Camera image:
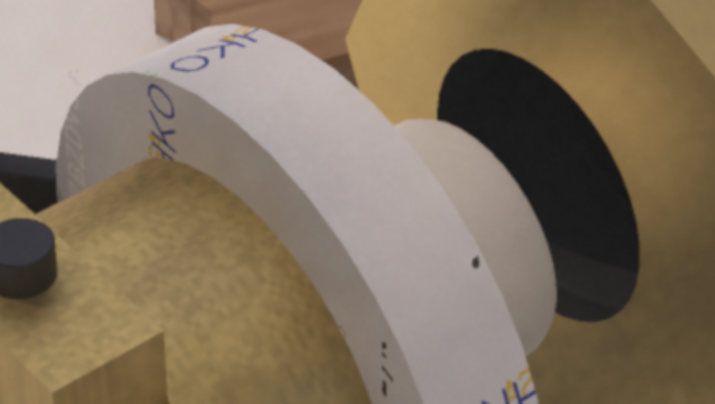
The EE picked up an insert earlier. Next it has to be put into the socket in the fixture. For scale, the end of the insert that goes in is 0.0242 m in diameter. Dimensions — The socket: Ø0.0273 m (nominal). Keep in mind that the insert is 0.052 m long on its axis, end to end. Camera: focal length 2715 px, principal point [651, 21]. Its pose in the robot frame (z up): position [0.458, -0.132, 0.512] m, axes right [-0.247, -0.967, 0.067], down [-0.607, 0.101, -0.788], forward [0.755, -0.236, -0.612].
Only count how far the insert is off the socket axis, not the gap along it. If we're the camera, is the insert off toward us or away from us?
away from us

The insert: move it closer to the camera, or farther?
Closer

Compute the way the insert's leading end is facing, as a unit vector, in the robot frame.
[0.50, -0.87, 0.00]

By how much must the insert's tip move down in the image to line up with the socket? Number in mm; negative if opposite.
-0.8

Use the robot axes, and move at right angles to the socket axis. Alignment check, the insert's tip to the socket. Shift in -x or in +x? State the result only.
-x

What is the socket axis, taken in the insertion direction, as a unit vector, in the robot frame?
[0.50, -0.87, 0.00]

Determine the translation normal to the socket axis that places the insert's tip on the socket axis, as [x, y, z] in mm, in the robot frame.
[-3.2, -1.8, 5.9]

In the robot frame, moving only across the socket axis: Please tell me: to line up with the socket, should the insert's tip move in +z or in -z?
+z
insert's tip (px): [471, 233]
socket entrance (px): [535, 186]
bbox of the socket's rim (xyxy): [437, 49, 640, 322]
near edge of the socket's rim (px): [607, 145]
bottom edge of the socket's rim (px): [610, 318]
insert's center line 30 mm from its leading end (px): [205, 386]
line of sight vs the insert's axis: 60.1°
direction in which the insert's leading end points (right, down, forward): [0.72, -0.39, 0.58]
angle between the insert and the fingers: 35.5°
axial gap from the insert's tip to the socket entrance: 4.2 mm
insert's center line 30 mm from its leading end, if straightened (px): [205, 386]
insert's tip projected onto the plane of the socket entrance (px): [505, 214]
